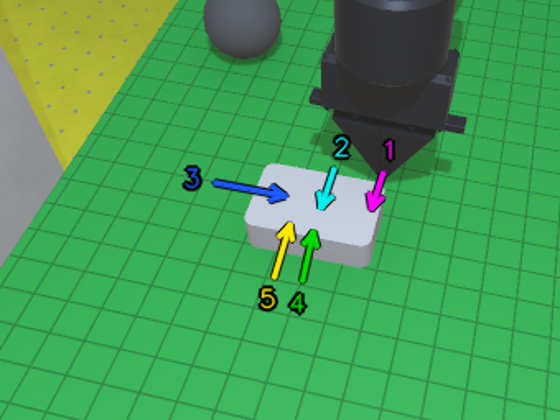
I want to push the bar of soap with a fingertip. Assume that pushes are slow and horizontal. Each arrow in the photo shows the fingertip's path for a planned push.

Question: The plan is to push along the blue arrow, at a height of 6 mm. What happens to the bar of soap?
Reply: It slides, and turns clockwise by about 10° (seen from above).
